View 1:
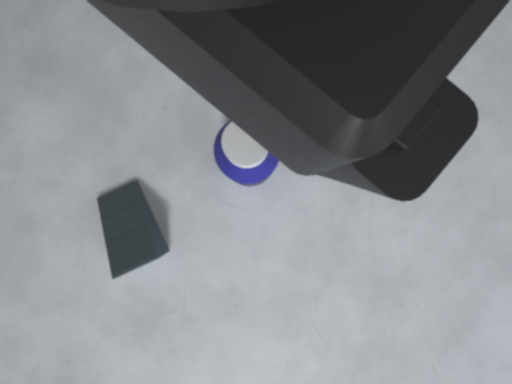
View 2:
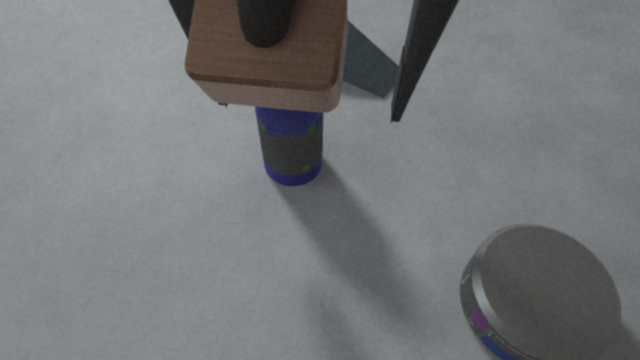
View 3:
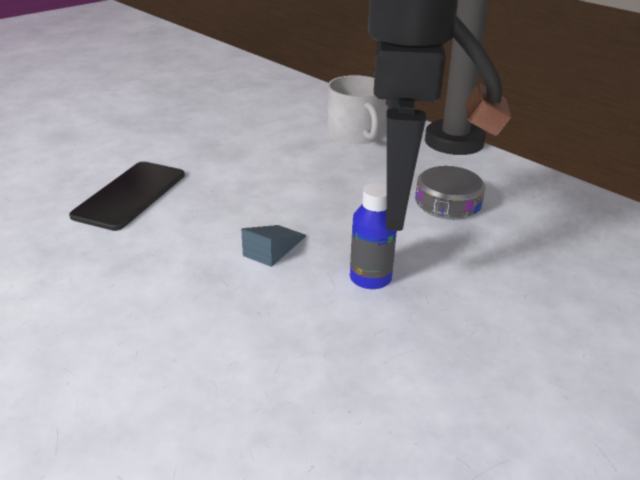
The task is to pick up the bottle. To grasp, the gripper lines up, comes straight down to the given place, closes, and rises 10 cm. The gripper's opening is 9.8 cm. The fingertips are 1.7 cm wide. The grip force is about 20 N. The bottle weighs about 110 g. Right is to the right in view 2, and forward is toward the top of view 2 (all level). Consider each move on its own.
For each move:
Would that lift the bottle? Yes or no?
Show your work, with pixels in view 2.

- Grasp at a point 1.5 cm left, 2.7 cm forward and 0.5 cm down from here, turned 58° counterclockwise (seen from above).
Open fingertips: (232, 125) and (332, 42)
Their height above the table: 7.9 cm
Way in: clear.
The fingers overlap it by 2.8 cm from their tips.
Width at the pads: 3.9 cm
Once gripped, the pads press on it about 30° from head-on.
Weight: about 110 g
Center of mass: (290, 122), 0.6 cm horizontally from the middle of where it's gripped
The pads can hold that.
Answer: Yes

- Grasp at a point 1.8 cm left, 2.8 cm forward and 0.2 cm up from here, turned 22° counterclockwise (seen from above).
Open fingertips: (203, 84) and (354, 58)
Their height above the table: 8.6 cm
Way in: clear.
The fingers overlap it by 2.1 cm from their tips.
Width at the pads: 3.0 cm
Once gripped, the pads press on it about 30° from head-on.
Weight: about 110 g
Center of mass: (290, 122), 0.8 cm horizontally from the middle of where it's gripped
The pads can hold that.
Answer: Yes
